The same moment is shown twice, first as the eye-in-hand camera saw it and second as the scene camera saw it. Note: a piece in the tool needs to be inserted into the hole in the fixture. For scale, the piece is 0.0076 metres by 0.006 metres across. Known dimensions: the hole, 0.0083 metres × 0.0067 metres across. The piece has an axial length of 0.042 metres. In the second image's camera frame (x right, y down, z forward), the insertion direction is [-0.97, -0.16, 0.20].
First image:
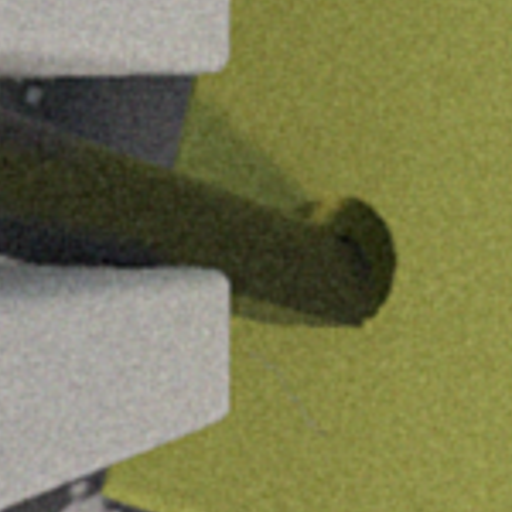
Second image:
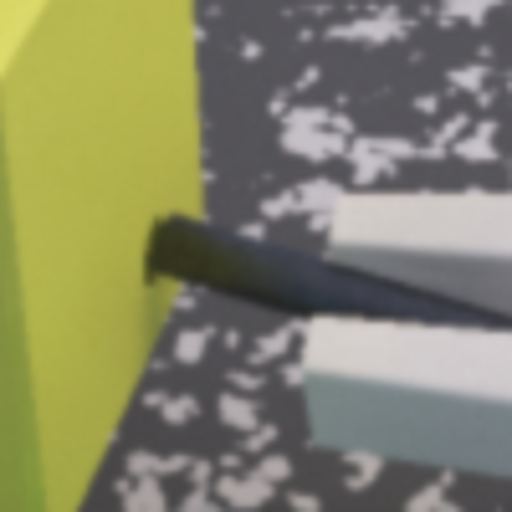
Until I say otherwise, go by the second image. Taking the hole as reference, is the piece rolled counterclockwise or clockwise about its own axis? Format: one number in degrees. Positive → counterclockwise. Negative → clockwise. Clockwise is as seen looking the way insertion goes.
11
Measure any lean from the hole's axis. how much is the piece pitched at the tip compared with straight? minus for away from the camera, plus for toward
-2°
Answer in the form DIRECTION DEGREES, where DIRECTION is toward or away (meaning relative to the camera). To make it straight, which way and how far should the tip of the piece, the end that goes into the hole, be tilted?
toward 2
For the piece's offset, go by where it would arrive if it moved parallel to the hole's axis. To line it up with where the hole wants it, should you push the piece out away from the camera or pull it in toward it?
Pull in
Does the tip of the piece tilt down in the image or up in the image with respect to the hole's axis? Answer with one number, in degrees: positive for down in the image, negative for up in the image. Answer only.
-7
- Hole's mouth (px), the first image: (333, 262)
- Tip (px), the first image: (319, 291)
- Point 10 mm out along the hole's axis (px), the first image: (244, 254)
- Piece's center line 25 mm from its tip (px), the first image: (46, 209)
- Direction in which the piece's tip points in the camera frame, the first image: [0.42, 0.21, 0.88]
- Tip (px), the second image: (166, 242)
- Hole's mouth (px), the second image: (155, 250)
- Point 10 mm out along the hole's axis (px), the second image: (241, 265)
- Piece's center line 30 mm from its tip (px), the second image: (415, 320)
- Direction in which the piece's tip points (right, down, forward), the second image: [-0.93, -0.28, 0.24]
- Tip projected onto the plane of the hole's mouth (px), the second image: (160, 241)
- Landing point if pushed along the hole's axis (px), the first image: (324, 291)
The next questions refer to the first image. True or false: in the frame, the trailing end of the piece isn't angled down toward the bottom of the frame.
True
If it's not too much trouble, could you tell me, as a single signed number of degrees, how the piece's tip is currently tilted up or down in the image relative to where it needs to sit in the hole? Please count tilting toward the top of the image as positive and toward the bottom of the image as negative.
-7°
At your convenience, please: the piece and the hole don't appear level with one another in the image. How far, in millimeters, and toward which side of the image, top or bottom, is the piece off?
Toward the bottom, 1.7 mm
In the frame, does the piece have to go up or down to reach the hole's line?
It has to go up in the frame.
